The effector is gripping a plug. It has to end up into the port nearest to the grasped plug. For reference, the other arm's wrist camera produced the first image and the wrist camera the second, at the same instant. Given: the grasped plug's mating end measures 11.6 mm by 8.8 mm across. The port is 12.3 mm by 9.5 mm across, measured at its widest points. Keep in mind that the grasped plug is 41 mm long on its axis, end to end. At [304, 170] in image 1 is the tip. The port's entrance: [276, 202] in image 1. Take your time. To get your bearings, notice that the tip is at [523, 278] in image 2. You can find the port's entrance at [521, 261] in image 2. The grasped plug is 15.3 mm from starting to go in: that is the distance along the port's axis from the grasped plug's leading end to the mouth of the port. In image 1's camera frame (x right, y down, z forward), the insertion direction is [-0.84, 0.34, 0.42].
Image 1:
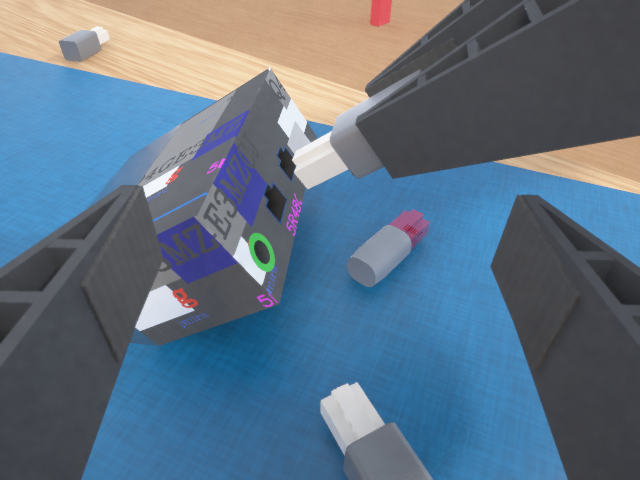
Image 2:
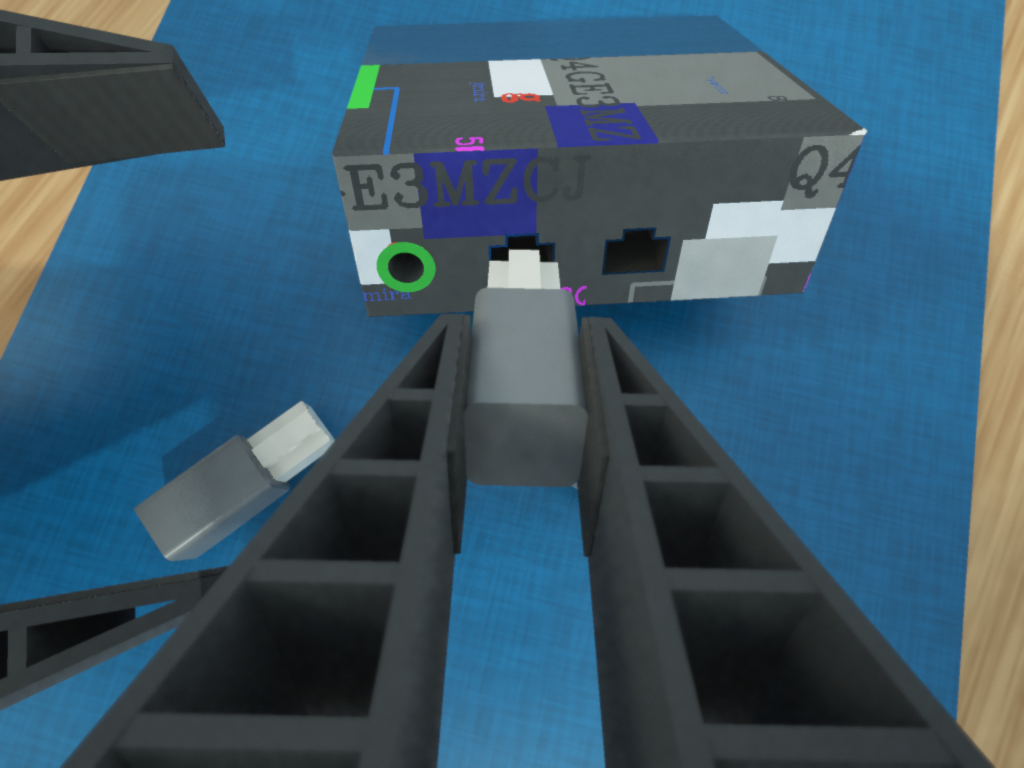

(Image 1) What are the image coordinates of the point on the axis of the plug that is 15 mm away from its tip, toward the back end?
[346, 148]

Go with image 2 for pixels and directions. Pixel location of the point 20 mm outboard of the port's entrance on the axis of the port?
[532, 323]

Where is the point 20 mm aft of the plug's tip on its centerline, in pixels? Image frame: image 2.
[523, 346]

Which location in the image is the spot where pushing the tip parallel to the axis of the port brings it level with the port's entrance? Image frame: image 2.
[515, 233]

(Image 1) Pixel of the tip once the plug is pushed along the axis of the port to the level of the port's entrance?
[263, 190]

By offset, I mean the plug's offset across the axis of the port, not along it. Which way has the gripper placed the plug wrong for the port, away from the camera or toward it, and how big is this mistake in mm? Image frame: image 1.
Toward the camera, 4 mm.

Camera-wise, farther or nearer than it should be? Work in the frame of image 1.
Nearer

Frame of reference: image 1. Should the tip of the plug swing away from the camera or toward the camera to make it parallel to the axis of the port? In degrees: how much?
6° toward

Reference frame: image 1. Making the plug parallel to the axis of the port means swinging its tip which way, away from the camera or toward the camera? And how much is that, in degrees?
6° toward

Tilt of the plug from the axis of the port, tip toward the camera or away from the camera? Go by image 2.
Away

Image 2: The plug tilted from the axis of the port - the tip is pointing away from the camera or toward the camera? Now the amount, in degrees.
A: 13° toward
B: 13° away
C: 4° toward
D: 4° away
D
